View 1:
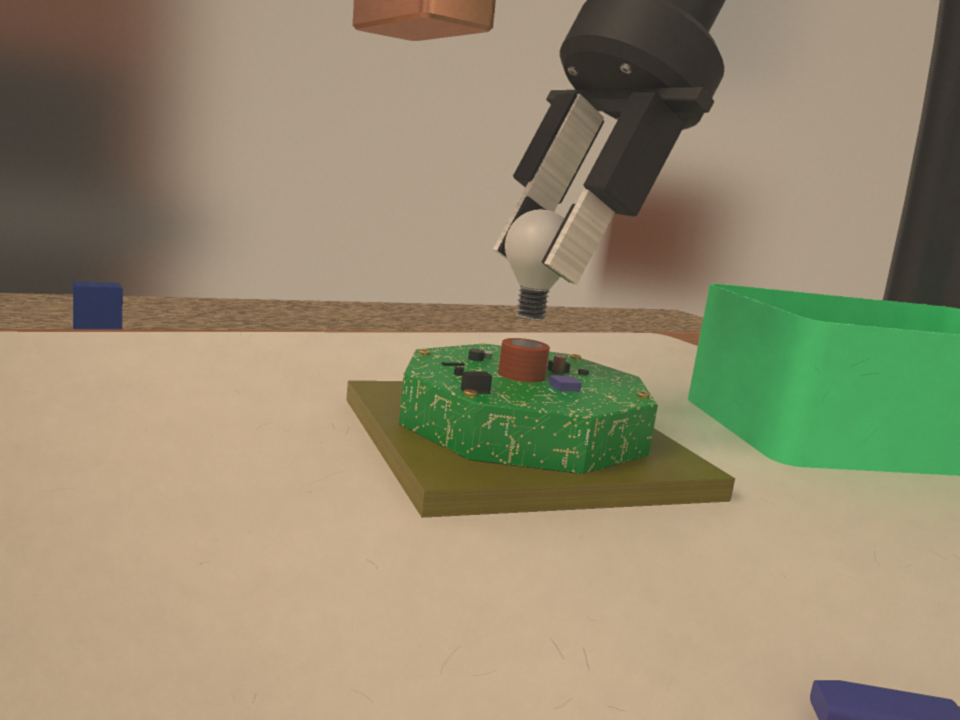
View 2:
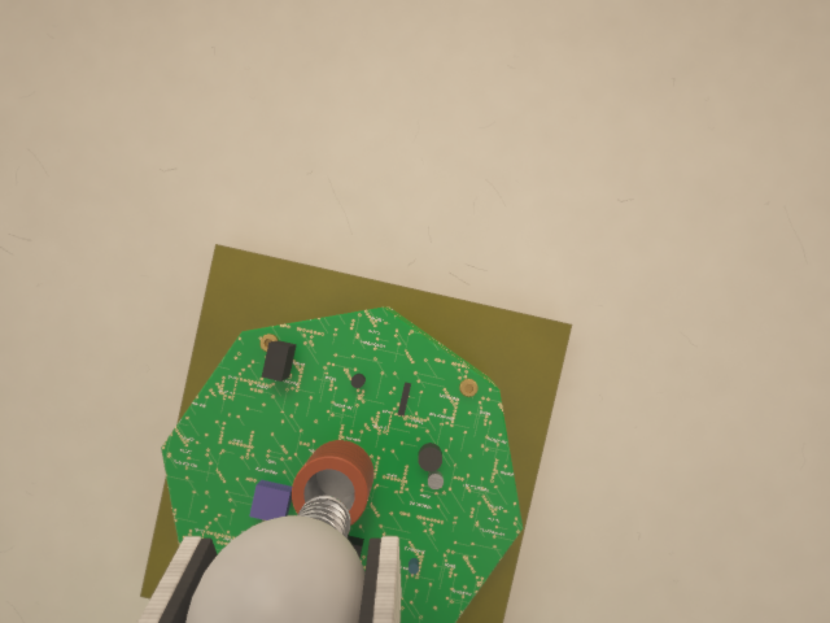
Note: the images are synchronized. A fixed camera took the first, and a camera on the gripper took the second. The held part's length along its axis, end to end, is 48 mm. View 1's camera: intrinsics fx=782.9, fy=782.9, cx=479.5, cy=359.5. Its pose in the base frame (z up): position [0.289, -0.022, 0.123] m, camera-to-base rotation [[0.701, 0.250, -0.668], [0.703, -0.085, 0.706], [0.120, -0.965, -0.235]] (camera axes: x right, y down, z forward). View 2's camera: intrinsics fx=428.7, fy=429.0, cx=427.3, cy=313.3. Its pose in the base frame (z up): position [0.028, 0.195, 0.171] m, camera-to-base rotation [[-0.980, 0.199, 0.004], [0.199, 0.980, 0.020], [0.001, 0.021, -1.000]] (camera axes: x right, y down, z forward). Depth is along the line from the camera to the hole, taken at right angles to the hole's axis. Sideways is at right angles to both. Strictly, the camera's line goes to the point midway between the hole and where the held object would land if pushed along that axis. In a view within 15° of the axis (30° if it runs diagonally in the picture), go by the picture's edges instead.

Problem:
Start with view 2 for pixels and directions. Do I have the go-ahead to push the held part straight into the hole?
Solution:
Not yet. Shift the held part 2.0 mm left and 0.7 mm towards the camera. Then guide it straight in.

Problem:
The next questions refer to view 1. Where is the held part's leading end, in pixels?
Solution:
(530, 317)

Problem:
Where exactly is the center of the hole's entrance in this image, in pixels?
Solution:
(526, 343)

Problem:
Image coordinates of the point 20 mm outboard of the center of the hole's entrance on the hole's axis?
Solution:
(532, 299)

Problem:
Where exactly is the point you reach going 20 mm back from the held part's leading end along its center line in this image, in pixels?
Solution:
(536, 273)

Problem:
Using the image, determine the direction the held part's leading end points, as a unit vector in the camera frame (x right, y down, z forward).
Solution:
[-0.13, 0.96, 0.23]

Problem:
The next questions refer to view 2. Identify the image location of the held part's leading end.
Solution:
(324, 520)

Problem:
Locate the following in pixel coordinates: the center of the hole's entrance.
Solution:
(329, 494)

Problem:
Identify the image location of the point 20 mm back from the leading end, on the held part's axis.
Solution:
(302, 569)

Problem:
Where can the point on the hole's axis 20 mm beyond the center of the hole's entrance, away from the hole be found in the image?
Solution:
(310, 531)

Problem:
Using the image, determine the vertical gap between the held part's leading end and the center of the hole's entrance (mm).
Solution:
11.7

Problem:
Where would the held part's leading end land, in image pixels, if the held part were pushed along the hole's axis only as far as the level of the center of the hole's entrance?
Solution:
(334, 499)

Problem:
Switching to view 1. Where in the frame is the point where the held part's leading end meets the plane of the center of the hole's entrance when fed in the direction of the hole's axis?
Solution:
(526, 342)

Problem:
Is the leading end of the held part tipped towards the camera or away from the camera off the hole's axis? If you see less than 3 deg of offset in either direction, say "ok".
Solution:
ok

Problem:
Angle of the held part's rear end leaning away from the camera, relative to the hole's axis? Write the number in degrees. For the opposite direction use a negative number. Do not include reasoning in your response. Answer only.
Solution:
0
